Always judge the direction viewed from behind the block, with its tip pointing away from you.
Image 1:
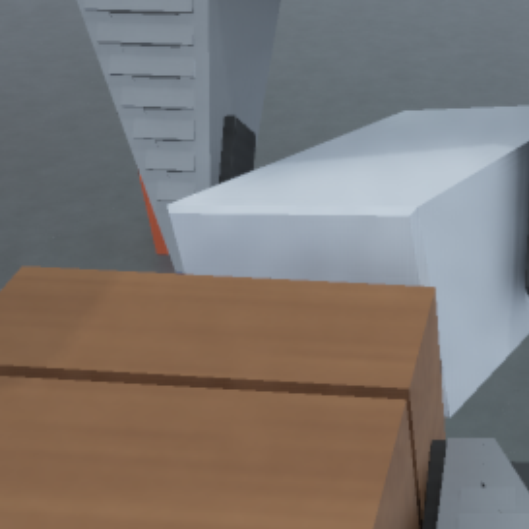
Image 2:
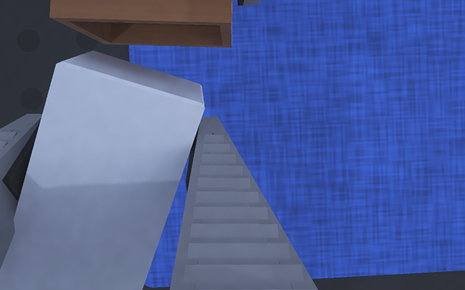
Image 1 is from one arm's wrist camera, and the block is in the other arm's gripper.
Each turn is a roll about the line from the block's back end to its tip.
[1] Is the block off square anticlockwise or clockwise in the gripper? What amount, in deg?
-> clockwise, 8 degrees
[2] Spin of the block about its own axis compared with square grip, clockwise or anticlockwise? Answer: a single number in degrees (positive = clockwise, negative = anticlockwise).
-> +8
